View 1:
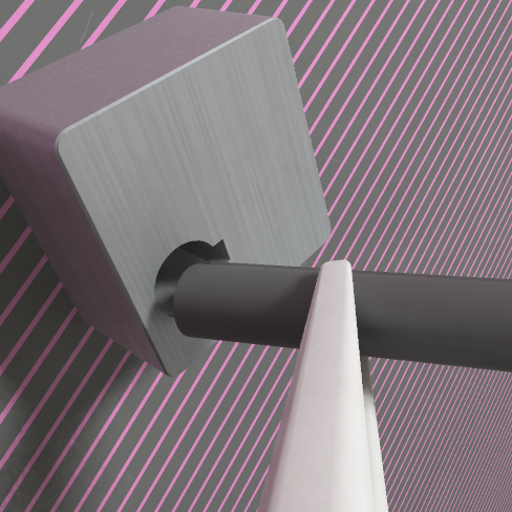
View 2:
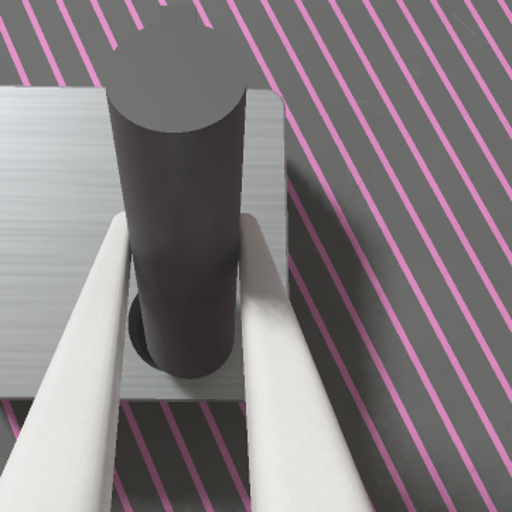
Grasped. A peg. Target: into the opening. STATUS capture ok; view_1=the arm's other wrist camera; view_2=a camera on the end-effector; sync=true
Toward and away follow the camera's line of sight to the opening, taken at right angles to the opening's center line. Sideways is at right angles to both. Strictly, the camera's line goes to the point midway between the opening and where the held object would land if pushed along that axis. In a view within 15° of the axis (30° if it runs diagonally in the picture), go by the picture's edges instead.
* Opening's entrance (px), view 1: (189, 279)
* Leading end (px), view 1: (195, 300)
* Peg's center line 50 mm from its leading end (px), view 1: (384, 316)
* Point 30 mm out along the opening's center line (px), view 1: (271, 320)
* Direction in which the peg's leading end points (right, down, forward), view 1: [-0.94, -0.02, 0.35]
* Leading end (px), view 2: (190, 335)
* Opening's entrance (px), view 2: (176, 322)
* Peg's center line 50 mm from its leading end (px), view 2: (183, 216)
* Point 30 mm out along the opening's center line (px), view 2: (175, 315)
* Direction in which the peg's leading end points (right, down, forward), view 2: [0.02, 0.61, 0.79]
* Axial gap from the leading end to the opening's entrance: 4.5 mm
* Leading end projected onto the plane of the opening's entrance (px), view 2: (190, 336)
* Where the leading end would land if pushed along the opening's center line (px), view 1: (184, 294)

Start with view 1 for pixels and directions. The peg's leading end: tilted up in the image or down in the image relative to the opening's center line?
Down

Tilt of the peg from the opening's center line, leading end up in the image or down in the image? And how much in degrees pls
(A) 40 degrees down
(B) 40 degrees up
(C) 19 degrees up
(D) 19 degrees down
D

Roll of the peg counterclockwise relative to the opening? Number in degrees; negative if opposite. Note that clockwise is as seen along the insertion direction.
0

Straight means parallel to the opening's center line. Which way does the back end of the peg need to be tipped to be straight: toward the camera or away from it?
The back end needs to be tipped toward the camera.

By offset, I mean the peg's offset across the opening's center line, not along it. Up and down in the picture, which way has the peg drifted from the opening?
Down

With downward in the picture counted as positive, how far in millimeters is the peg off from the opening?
+3.8 mm

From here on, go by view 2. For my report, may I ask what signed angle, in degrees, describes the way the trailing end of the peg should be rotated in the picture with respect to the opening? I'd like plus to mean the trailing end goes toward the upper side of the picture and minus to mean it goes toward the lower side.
-20°

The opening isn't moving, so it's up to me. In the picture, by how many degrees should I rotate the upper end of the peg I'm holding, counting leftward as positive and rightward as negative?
-2°

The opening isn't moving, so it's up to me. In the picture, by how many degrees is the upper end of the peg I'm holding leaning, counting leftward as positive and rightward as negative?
2°
